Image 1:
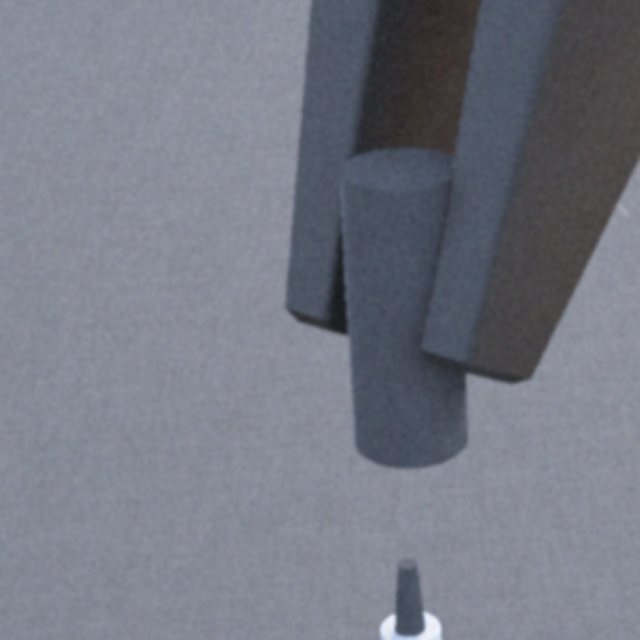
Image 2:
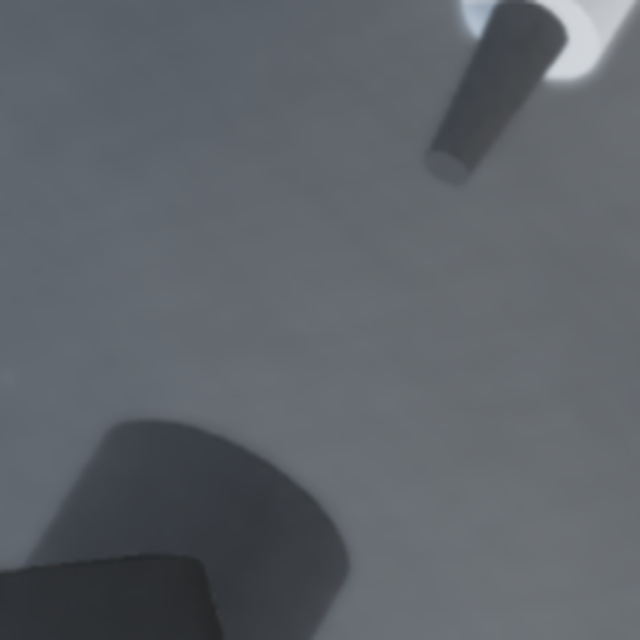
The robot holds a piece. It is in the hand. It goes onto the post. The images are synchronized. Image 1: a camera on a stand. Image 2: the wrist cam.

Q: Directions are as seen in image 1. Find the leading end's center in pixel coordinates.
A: x=411, y=442

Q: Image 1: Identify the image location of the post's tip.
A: x=407, y=563

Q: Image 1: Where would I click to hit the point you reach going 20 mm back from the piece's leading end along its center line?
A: x=404, y=277

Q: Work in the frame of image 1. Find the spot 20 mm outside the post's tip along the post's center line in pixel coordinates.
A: x=400, y=411

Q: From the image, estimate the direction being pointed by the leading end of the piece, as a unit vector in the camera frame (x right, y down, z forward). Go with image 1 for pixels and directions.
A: [0.02, 0.92, 0.39]

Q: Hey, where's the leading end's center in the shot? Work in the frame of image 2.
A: x=226, y=504

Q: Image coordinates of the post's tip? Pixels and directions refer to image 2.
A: x=445, y=169

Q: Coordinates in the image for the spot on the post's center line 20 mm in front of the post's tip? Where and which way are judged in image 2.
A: x=242, y=513

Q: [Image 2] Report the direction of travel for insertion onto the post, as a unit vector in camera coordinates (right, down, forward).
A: [0.49, -0.79, 0.37]

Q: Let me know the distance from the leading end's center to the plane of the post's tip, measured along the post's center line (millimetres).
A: 18.1

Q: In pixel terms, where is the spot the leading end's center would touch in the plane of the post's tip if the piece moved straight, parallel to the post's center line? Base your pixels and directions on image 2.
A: x=406, y=200

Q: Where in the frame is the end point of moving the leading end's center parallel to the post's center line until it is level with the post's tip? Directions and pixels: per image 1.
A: x=417, y=581

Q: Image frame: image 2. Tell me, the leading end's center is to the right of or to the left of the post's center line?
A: Left

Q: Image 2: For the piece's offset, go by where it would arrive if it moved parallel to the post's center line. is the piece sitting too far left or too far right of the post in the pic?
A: too far left

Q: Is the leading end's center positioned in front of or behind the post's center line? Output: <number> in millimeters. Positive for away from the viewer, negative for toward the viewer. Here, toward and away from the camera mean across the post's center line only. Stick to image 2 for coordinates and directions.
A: +4.0
